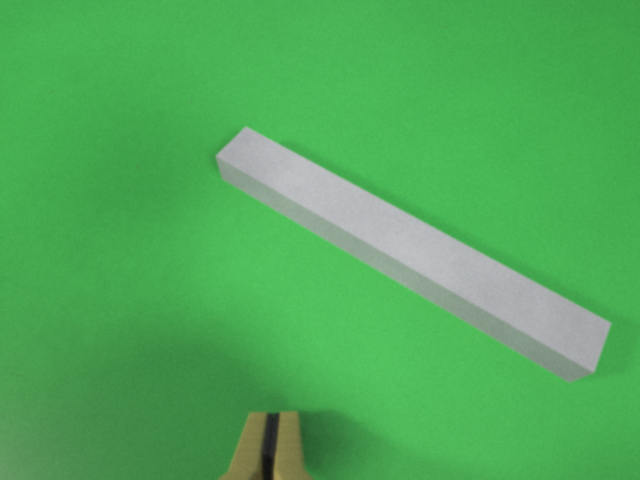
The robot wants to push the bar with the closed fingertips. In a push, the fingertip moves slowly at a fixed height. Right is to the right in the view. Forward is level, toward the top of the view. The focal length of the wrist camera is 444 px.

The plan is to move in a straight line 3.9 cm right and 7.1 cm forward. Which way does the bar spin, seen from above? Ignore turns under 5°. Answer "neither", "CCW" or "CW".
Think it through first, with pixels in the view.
The push goes from [274, 427] to [393, 212].
In the view, it goes mostly up.
The center of mass is at [391, 241].
The push's line passes left of the center of mass.
Pushing up, left of the center of mass, turns it clockwise.
Answer: CW

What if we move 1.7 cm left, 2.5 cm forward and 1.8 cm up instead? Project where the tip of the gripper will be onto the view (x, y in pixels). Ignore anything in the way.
[210, 318]

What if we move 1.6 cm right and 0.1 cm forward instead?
[332, 424]

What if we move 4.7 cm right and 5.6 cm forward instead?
[419, 249]

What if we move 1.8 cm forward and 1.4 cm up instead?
[273, 350]
